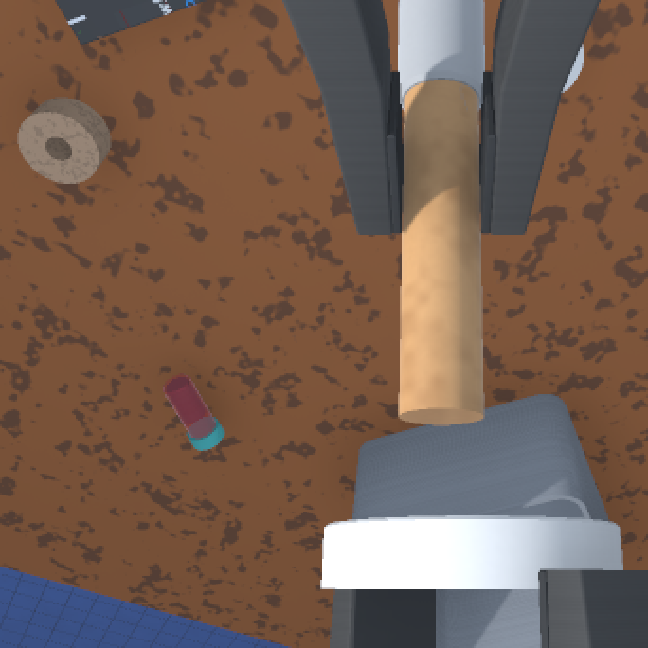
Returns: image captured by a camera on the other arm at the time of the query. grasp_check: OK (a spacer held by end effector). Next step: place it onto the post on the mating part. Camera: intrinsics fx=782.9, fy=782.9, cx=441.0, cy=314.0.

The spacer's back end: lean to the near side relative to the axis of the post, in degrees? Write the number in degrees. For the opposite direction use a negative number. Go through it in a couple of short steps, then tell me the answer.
If it were straight, the spacer would be seen about 86° from end-on
It's seen about 86° from end-on
Its back end leans 86 - 86 = 0°
Final answer: 0
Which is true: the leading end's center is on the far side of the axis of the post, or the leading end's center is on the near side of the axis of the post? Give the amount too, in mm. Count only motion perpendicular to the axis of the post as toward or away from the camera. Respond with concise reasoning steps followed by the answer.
Leading end at (471, 526), post at (441, 417)
Gap along the axis ≈ 11.7 mm
Pushed straight on, it lands at (469, 421)
Its miss has a component of 4.4 px to the far side
Scale that way ≈ 1.72 px/mm
Offset = 4.4 / 1.72 = 2.6 mm
Final answer: 2.6 mm to the far side
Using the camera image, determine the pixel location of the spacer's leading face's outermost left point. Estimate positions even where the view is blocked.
(326, 526)
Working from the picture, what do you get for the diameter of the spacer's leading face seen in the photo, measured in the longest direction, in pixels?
295
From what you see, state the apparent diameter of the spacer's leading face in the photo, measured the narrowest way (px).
20
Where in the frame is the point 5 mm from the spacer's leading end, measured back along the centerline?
(471, 574)
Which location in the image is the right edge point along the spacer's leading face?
(617, 526)
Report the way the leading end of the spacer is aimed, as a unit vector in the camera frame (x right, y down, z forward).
[0.00, -0.95, 0.32]
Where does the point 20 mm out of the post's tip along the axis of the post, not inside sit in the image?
(441, 608)
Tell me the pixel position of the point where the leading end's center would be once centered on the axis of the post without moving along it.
(441, 525)
